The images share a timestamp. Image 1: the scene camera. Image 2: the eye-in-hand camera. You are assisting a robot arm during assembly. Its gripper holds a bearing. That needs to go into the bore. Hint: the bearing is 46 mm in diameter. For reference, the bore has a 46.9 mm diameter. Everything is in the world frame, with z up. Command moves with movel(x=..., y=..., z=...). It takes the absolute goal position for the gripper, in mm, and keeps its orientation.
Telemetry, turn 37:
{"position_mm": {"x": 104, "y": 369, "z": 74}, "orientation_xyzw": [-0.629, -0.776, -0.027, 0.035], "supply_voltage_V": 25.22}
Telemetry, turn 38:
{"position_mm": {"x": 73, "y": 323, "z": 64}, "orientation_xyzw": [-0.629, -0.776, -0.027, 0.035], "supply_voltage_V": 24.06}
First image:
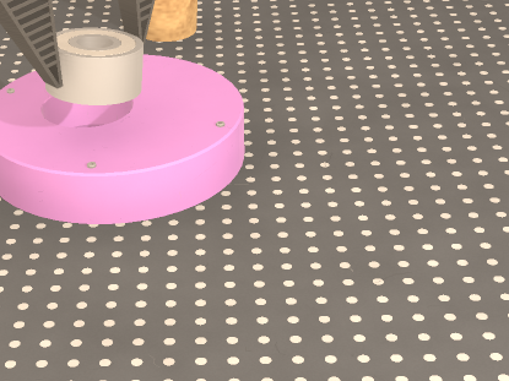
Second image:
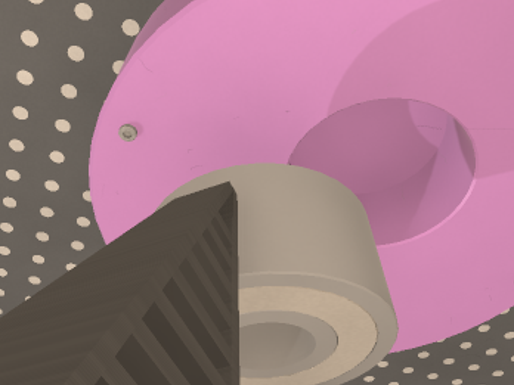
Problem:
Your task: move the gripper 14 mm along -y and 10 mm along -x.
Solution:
movel(x=63, y=309, z=64)
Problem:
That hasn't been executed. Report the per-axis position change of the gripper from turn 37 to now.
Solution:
{"x": -31, "y": -46, "z": -10}
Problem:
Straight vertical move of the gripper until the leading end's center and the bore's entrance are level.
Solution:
movel(x=73, y=323, z=40)
